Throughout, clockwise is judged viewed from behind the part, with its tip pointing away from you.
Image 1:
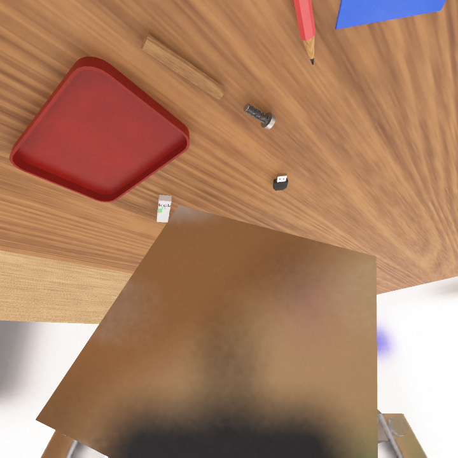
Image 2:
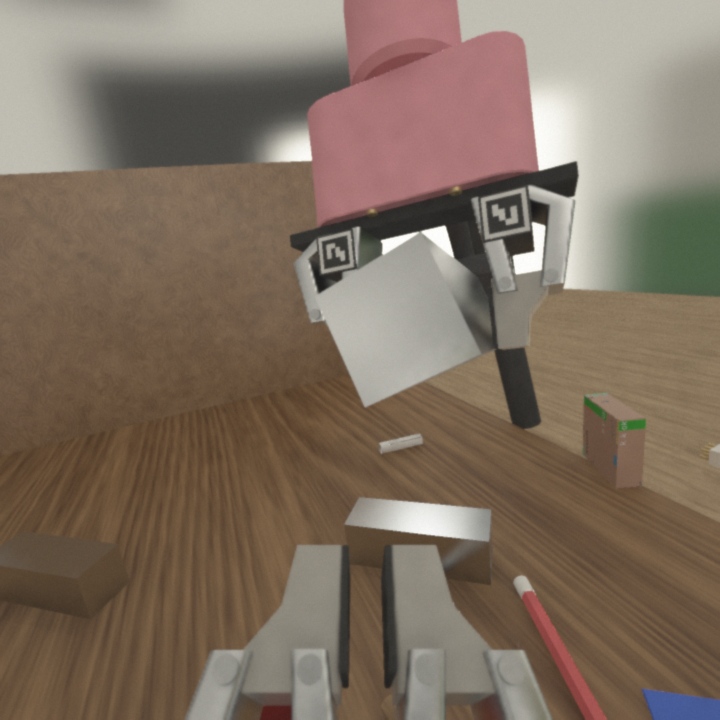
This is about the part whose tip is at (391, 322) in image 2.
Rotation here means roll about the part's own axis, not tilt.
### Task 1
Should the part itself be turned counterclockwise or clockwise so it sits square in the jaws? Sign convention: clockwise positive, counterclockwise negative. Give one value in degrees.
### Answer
-19

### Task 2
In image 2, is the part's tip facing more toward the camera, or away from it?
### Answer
Toward

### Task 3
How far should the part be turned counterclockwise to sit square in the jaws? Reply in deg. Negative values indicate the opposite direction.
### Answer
+19
